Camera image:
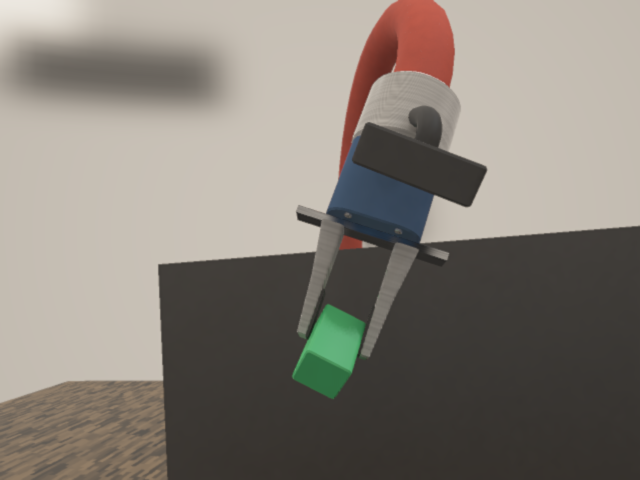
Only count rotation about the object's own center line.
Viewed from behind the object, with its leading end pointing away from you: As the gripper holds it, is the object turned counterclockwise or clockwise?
Counterclockwise
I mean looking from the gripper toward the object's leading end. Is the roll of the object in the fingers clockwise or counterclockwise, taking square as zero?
Counterclockwise
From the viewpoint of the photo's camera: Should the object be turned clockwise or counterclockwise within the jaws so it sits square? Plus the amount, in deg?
Counterclockwise, 10 degrees
